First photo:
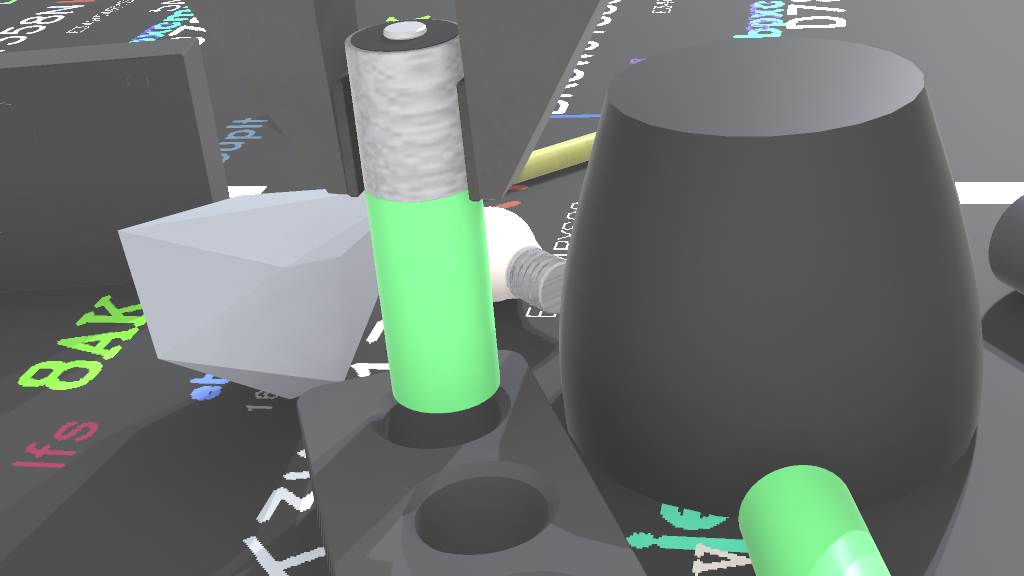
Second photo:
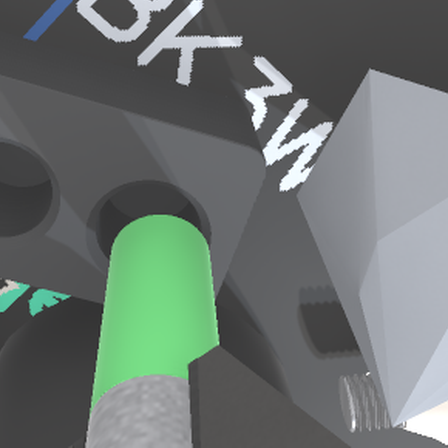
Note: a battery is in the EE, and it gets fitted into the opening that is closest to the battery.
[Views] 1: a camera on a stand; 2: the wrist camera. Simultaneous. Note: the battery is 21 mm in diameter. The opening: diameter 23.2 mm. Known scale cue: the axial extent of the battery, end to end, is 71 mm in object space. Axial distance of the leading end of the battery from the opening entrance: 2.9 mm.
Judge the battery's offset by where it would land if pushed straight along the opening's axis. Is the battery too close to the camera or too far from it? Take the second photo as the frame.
Too far

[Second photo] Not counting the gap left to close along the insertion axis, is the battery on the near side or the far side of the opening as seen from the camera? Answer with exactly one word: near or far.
far

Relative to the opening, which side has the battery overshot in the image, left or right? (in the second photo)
Right

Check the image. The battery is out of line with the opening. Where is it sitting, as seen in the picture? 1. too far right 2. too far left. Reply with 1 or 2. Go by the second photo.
1

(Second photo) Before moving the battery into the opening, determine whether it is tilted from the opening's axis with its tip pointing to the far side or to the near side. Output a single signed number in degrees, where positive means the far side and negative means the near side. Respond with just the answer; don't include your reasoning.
-0.4

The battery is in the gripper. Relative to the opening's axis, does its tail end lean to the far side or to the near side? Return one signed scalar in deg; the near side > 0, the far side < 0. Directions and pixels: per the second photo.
-0.4
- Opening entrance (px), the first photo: (440,409)
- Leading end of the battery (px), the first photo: (446,386)
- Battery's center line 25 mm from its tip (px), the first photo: (433,270)
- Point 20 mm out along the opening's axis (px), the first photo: (428,318)
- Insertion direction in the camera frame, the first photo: [0.09, 0.89, 0.44]
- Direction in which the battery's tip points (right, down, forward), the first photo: [0.08, 0.89, 0.44]
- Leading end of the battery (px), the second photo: (160,256)
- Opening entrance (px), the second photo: (148,236)
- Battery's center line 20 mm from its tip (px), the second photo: (159,321)
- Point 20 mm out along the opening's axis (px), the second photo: (146,296)
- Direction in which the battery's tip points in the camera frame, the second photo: [0.01, -0.34, 0.94]
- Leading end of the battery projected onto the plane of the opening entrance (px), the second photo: (160,248)
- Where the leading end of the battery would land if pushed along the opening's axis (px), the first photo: (448,399)

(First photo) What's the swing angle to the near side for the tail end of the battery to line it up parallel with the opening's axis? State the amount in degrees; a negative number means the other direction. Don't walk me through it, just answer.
-0.2

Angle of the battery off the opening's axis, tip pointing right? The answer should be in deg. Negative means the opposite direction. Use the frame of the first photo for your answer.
-0.6
